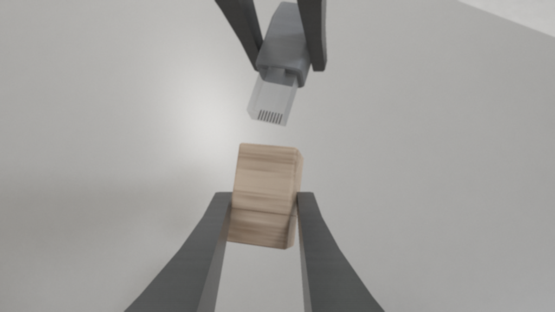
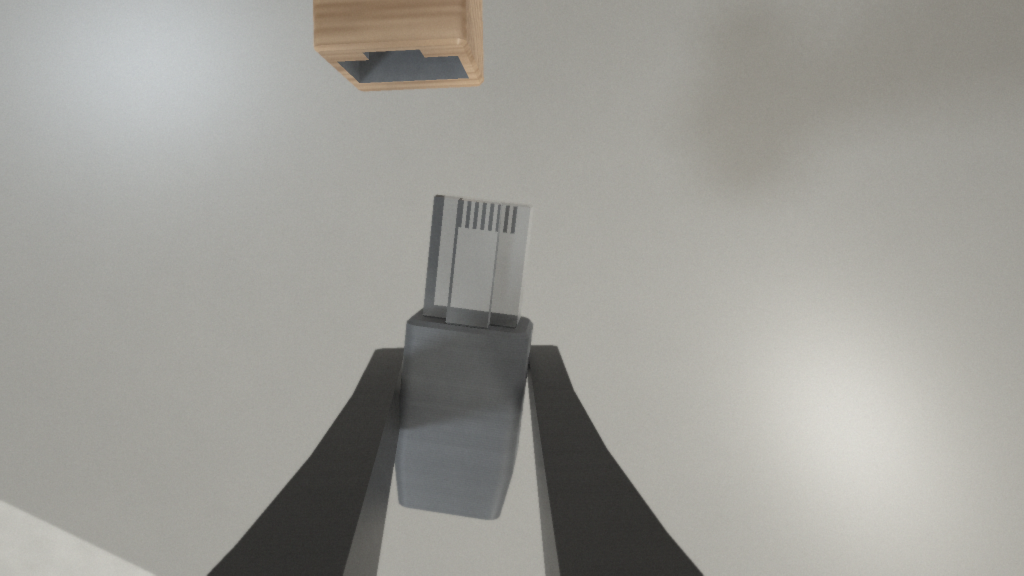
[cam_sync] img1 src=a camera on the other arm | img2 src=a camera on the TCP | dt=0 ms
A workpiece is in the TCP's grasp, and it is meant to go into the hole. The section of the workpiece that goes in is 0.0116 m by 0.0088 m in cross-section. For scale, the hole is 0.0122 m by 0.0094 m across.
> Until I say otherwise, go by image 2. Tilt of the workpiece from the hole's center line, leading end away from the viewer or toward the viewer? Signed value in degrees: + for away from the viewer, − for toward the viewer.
-9

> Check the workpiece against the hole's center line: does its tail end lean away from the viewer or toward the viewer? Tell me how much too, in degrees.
Away, 9°

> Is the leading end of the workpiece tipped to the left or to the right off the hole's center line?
Right

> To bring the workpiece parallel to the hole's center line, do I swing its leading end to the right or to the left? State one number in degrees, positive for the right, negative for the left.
-7

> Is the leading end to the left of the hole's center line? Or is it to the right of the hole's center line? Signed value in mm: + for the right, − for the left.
8.7

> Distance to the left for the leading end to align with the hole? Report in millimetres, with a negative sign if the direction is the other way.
8.7

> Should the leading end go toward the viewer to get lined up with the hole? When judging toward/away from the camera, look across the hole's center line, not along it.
Yes
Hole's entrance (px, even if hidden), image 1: [273, 150]
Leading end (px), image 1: [266, 118]
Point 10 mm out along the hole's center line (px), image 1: [278, 113]
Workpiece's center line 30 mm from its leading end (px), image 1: [292, 36]
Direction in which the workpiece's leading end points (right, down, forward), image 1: [-0.28, 0.92, -0.26]
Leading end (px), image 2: [485, 199]
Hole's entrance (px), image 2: [405, 70]
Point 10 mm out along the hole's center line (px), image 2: [407, 166]
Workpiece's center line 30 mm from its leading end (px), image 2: [461, 430]
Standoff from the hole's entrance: 12.0 mm
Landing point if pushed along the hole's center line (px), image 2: [484, 102]
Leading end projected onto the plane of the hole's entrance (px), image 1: [260, 157]
